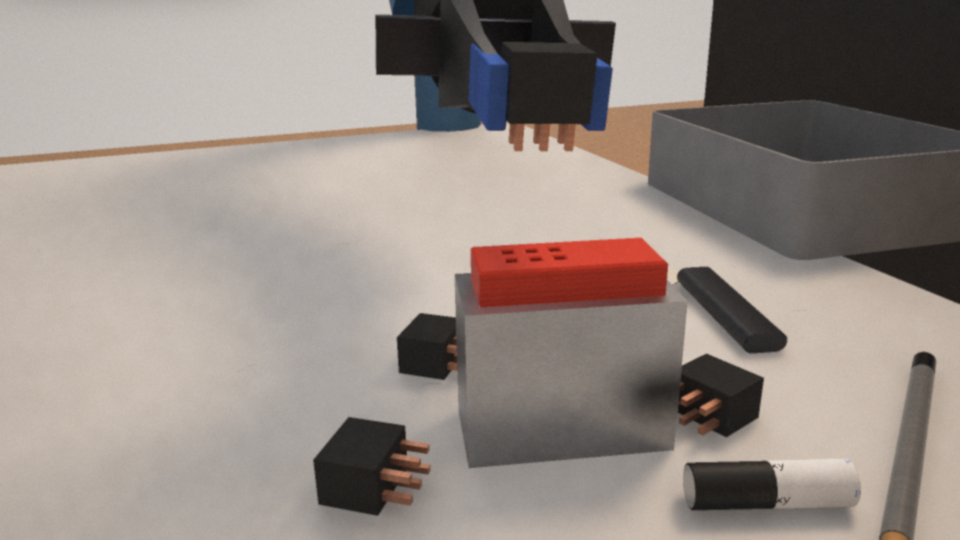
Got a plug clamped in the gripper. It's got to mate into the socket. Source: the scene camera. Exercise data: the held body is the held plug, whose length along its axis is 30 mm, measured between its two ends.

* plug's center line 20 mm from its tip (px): (545, 82)
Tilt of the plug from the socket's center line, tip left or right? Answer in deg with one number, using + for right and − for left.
-4
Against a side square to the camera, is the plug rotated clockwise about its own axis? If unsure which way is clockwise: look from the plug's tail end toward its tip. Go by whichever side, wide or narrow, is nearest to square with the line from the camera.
no
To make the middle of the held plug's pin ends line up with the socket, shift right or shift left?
left
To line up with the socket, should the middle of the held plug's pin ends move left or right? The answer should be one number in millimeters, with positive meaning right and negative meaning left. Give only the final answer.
-1.7
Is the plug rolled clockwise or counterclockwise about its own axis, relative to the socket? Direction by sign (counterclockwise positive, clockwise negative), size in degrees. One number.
2
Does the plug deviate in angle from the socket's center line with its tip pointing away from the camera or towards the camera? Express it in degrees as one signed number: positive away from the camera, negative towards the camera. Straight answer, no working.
4
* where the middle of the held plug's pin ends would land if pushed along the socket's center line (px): (538, 254)
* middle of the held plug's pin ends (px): (540, 146)
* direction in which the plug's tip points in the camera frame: [-0.05, 0.90, 0.44]
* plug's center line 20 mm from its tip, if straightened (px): (541, 81)
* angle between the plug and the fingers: 90 degrees
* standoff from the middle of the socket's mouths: 36.0 mm
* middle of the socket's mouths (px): (533, 254)
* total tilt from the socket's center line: 6 degrees
